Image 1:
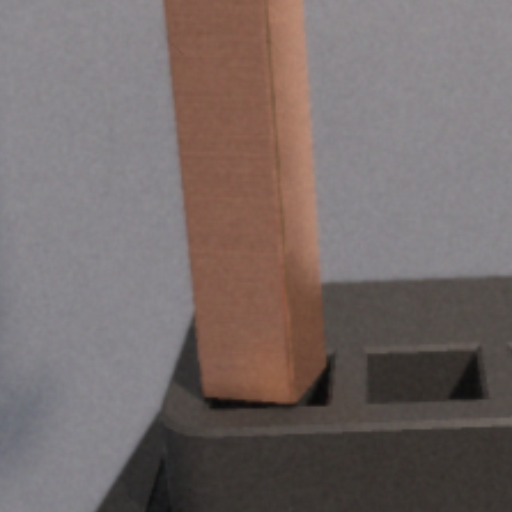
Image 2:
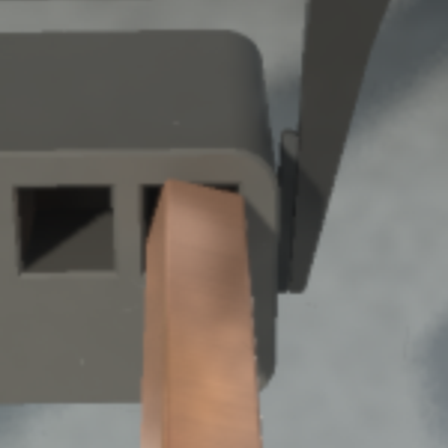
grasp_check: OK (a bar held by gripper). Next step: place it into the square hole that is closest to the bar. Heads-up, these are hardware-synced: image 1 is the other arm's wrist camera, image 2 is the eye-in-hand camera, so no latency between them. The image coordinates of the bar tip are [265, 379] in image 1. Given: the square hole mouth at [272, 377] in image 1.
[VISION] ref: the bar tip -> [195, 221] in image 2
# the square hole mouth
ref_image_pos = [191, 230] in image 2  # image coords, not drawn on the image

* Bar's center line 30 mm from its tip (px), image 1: [241, 85]
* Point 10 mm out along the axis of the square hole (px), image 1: [264, 288]
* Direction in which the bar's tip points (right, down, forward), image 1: [0.03, 0.95, 0.32]
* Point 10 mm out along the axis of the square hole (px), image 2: [191, 265]
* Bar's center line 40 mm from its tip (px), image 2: [198, 407]
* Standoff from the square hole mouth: 0.6 mm
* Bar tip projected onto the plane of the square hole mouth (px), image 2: [195, 220]
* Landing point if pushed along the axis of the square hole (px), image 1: [266, 384]
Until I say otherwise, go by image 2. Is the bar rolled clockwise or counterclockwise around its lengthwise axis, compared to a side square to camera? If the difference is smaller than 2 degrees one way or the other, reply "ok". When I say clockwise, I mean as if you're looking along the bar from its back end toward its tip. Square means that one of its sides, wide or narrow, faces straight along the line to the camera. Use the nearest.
Clockwise
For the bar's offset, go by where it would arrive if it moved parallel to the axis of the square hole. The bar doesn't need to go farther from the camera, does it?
Yes, it does.
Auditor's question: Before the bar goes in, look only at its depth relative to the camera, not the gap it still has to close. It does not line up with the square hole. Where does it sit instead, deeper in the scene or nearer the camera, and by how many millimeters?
Nearer the camera, 1.4 mm
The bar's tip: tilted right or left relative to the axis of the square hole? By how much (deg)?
0 degrees
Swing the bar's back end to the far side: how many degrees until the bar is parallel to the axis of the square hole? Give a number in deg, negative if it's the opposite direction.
-4
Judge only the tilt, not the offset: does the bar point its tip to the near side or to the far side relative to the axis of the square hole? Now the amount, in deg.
Near side, 4 degrees
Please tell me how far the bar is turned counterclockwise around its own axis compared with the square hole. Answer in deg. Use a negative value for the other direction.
-16
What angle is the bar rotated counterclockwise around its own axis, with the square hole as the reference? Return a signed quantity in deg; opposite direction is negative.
-16
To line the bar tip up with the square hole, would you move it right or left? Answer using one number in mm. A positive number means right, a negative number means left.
-0.5
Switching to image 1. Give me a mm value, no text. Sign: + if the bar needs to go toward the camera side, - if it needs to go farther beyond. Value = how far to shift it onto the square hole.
-1.4
